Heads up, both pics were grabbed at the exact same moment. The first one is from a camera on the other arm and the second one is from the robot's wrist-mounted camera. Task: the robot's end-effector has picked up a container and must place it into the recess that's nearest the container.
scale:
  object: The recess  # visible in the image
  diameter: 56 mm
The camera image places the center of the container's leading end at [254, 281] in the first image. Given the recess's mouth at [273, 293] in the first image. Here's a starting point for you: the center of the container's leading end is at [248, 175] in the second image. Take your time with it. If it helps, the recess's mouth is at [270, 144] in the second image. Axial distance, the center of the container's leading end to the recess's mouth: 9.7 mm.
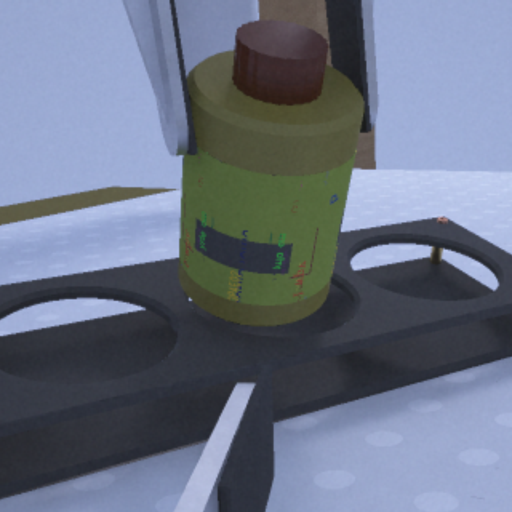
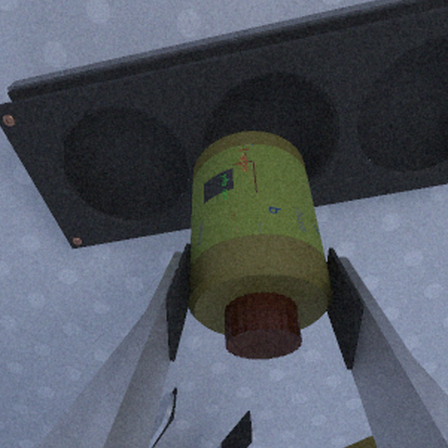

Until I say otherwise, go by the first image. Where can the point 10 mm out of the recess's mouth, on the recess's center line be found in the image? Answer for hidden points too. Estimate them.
[275, 266]
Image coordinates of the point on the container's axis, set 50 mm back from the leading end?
[271, 136]
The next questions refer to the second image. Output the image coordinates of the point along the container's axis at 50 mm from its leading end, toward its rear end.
[257, 272]
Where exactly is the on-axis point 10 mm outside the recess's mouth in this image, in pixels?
[274, 155]
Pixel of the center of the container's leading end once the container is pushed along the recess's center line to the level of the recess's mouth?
[246, 164]
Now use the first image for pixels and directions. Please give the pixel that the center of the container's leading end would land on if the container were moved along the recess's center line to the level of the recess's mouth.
[252, 309]
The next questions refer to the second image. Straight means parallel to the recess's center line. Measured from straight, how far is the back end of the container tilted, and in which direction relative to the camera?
11.2°, away from the camera
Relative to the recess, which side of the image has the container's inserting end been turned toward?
Right
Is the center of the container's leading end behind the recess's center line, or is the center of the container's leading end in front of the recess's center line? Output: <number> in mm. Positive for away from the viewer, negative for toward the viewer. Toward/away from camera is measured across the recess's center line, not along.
6.1
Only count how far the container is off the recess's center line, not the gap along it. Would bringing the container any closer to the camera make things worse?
No
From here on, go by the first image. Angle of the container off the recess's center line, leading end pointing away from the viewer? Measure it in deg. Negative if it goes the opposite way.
11.7
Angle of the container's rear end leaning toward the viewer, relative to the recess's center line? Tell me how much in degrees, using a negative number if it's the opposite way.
11.7
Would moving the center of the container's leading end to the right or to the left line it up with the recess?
right
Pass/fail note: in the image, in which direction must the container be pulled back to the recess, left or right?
Right
